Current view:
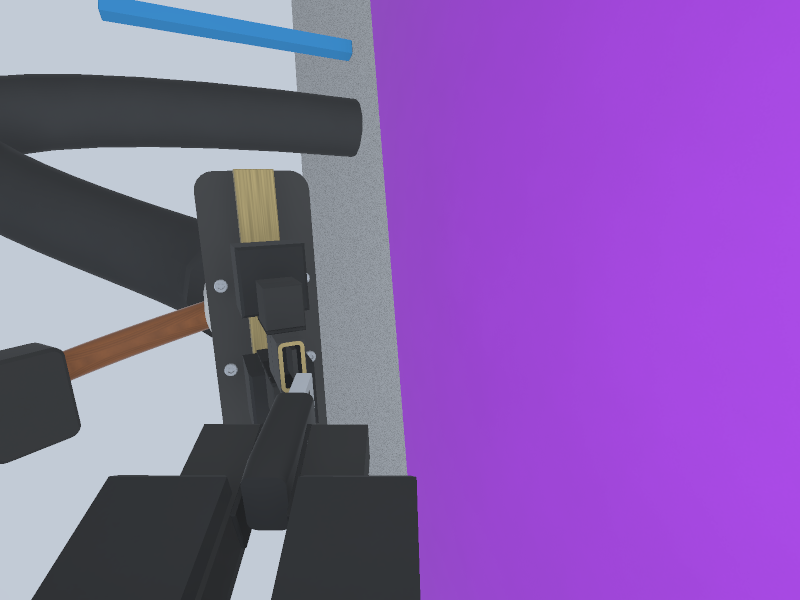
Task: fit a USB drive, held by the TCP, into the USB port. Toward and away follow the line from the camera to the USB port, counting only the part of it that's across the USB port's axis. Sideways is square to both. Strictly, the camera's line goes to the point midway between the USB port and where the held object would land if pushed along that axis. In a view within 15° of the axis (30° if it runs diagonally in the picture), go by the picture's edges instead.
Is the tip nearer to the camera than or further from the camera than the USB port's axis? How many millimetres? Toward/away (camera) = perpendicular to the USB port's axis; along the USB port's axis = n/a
further, 7.1 mm

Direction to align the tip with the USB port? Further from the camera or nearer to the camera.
nearer

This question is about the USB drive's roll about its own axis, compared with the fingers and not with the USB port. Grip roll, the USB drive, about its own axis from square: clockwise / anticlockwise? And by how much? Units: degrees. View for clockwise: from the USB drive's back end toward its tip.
0°
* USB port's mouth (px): (292, 366)
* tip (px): (305, 390)
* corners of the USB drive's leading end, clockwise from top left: (296, 372), (312, 372), (315, 408), (299, 408)
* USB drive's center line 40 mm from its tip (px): (267, 499)
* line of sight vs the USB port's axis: 21°
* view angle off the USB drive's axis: 35°
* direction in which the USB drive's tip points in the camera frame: [0.00, -0.38, 0.93]
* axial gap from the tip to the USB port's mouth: 3.4 mm
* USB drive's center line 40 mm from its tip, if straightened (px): (346, 457)
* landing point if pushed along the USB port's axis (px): (303, 386)
